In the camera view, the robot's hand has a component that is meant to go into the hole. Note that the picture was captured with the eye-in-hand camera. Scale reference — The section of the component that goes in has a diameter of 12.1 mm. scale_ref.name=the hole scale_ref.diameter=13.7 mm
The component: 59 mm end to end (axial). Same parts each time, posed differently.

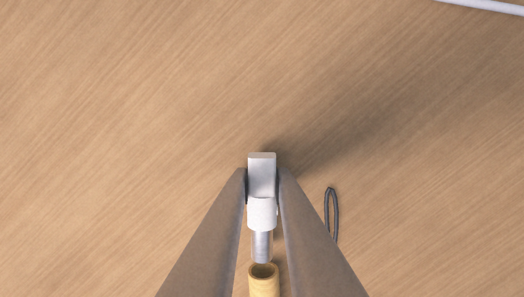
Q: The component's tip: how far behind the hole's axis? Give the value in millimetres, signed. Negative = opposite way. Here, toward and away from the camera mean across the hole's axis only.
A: -2
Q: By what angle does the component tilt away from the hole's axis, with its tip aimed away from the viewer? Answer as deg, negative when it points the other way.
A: 0
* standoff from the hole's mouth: 10 mm

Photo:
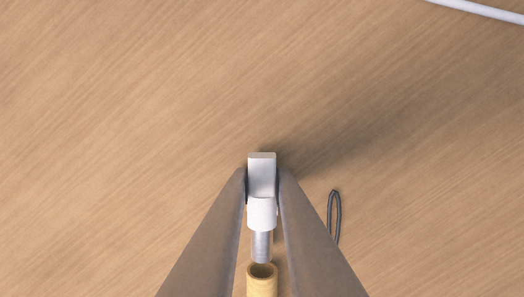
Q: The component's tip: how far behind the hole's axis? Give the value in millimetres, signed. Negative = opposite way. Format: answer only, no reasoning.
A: 0
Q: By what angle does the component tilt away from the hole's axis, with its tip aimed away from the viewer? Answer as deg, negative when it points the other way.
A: 0
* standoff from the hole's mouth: 8 mm

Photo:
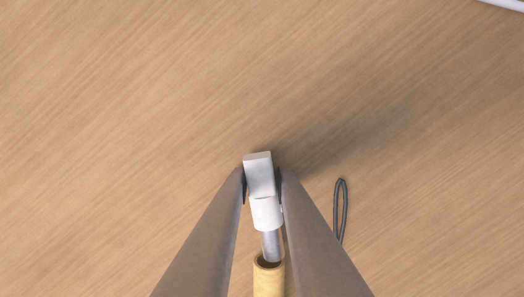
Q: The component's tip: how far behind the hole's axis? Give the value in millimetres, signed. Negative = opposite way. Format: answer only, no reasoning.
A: 1
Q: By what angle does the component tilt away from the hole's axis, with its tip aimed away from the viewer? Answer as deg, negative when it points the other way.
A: 1
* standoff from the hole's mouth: 2 mm

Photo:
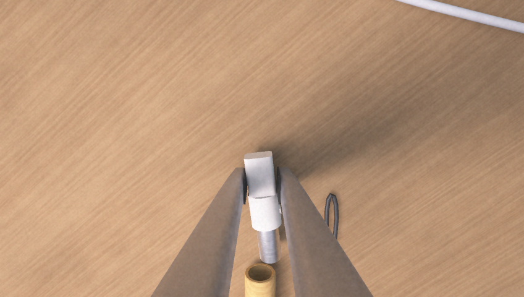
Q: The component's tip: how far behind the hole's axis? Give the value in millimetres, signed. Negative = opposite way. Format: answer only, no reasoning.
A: -2
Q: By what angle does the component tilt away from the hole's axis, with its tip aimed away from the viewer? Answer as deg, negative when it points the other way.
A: 0
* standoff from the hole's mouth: 11 mm

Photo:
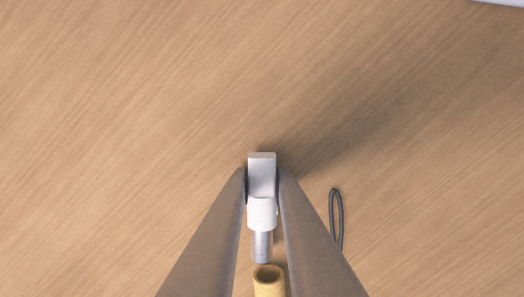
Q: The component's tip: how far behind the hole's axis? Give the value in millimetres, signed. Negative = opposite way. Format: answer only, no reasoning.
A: 1
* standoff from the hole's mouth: 11 mm

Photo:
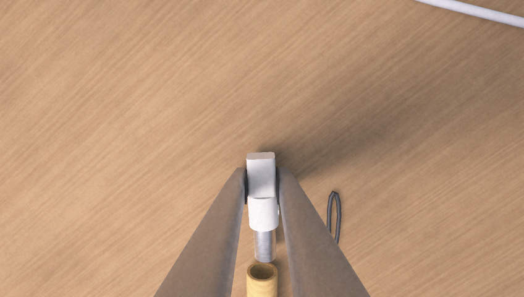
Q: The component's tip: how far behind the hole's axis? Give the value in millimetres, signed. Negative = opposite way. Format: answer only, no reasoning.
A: 1
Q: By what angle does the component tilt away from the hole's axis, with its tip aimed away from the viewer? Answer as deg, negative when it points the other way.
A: 2
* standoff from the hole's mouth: 9 mm

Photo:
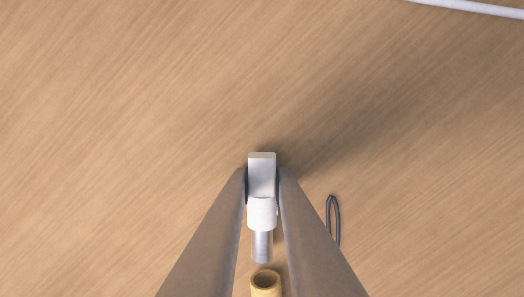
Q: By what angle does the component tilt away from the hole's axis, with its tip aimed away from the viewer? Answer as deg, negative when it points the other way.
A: 0
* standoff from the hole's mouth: 14 mm

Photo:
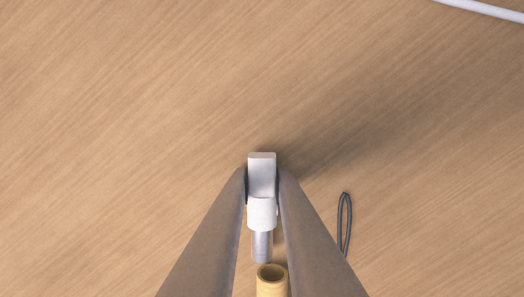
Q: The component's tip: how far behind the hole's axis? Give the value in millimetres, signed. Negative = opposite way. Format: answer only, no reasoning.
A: 1
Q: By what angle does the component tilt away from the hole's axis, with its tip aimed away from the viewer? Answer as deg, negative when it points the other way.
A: 0
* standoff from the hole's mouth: 9 mm
